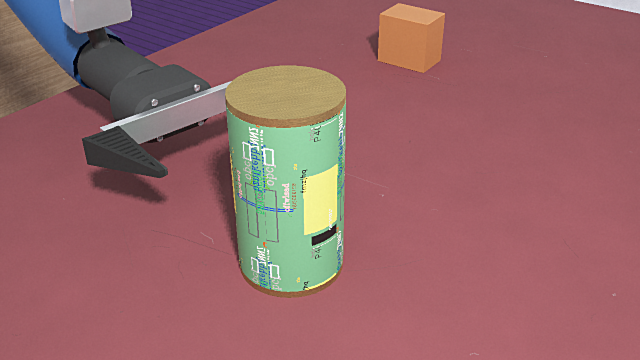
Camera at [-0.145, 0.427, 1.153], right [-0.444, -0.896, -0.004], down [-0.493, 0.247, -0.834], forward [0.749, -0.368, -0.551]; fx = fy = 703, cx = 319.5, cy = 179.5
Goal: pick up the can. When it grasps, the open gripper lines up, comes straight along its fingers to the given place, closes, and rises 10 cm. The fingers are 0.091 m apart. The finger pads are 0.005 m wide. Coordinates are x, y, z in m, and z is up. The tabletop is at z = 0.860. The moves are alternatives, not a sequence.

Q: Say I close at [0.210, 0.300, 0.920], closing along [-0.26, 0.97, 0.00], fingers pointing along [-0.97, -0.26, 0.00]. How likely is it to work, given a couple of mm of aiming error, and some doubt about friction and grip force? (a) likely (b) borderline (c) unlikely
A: c

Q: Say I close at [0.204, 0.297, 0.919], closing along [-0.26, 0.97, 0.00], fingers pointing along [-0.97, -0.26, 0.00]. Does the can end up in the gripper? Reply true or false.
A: false
